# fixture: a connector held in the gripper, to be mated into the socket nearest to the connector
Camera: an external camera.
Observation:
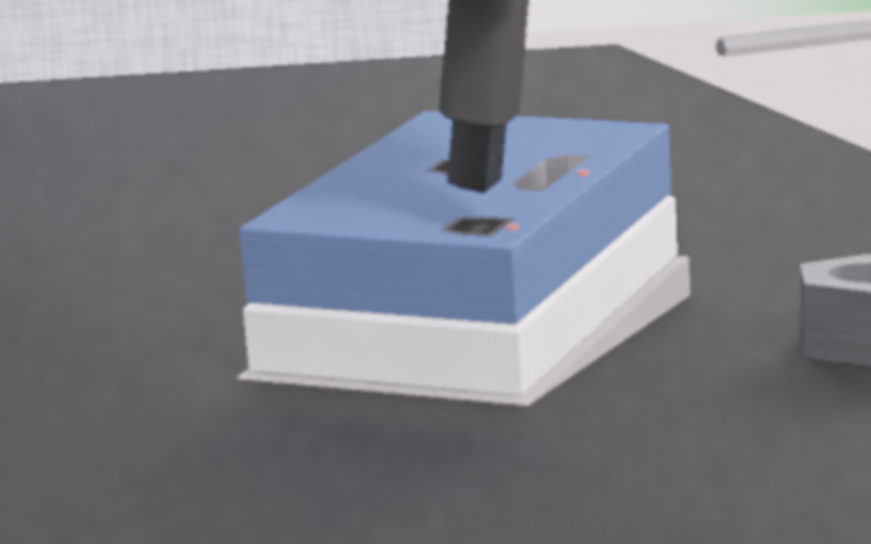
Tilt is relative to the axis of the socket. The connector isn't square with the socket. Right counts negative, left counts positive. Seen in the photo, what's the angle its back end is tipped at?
-8°

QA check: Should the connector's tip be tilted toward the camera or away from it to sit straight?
The tip should be tilted 4° toward the camera.
